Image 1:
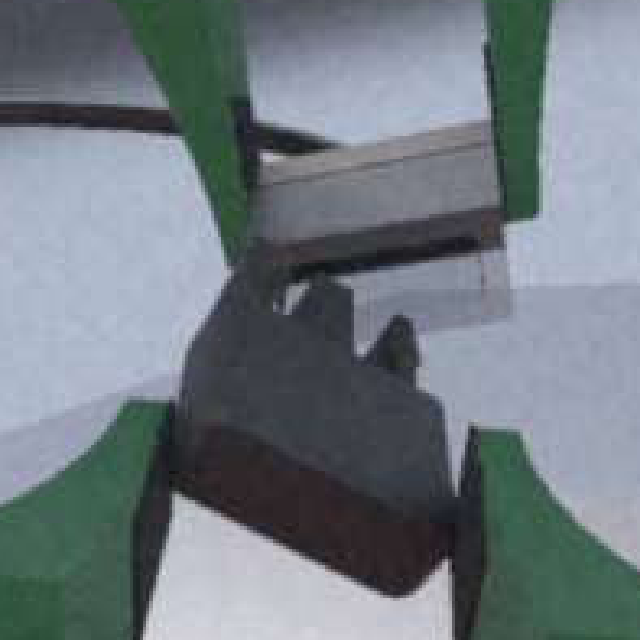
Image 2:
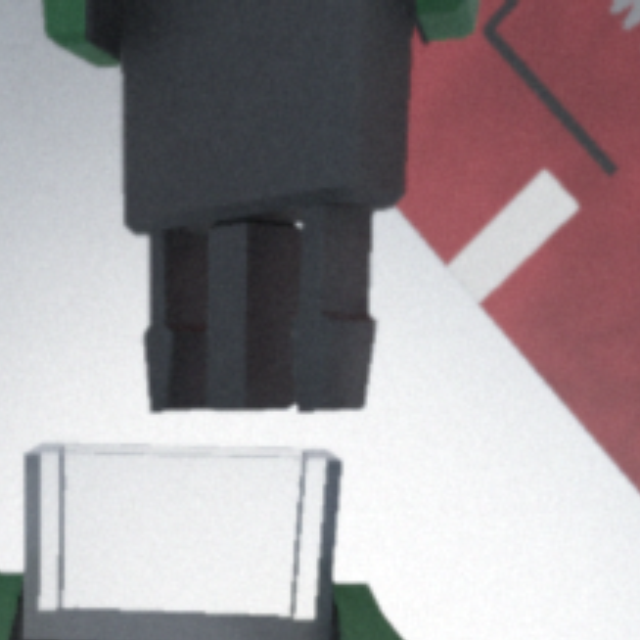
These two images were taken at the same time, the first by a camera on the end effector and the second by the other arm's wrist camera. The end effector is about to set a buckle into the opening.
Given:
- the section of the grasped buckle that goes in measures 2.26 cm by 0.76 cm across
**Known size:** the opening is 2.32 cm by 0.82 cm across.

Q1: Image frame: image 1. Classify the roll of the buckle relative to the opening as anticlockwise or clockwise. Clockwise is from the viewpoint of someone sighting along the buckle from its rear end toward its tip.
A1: Clockwise
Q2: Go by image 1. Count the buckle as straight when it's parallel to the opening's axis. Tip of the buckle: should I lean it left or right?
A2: Right.
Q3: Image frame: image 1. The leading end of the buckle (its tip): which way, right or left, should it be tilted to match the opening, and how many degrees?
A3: Right, 2.7°
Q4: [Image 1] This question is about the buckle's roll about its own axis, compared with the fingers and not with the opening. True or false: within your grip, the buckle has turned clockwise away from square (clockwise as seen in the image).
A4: True
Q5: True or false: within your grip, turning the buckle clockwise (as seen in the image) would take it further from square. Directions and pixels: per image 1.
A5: True
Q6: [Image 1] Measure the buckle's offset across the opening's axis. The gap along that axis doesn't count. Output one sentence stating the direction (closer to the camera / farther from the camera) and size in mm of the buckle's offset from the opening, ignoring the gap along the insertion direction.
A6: The buckle is 1.0 mm farther from the camera.
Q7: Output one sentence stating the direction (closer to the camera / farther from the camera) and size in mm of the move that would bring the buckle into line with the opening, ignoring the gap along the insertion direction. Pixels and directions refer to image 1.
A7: Move it 1.0 mm closer to the camera.
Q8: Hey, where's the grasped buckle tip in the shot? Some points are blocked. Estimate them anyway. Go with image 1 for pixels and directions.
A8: (317,304)
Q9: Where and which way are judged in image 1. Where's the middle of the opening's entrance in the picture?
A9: (376,285)
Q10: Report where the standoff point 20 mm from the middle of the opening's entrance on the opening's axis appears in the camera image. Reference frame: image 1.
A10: (372,374)
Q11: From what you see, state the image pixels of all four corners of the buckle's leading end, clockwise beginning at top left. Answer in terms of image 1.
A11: (256,233), (413,321), (375,371), (221,288)
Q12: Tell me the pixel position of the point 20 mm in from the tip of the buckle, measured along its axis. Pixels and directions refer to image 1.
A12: (315,399)
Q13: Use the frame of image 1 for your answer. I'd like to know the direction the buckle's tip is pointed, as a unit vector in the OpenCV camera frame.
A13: [0.09, -0.63, 0.77]
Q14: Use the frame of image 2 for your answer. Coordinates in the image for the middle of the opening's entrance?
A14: (182,450)
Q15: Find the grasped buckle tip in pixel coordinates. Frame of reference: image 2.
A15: (252,411)
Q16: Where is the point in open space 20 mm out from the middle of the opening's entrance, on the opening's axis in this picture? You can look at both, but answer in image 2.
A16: (191,226)
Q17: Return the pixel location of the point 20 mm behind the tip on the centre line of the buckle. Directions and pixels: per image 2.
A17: (255,182)
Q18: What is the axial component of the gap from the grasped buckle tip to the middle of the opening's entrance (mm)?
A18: 3.7
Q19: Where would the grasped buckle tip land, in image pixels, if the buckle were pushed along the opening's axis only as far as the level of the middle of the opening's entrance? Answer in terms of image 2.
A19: (249,452)
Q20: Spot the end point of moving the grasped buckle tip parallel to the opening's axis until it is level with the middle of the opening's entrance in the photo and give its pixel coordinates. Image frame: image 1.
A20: (319,289)
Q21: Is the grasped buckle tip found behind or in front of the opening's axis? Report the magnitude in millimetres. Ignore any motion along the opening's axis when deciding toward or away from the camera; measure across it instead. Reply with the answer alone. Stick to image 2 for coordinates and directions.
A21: 0.5 mm in front
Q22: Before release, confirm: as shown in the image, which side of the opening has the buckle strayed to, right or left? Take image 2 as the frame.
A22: Right
